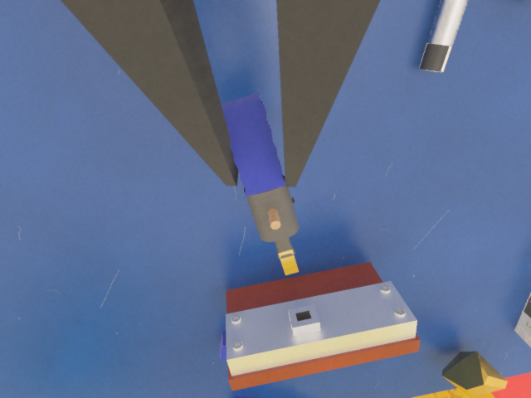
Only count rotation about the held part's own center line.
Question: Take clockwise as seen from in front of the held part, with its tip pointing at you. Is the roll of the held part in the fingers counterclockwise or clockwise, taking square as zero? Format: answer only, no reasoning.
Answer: clockwise
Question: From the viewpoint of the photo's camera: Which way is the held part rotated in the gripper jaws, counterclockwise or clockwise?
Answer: counterclockwise
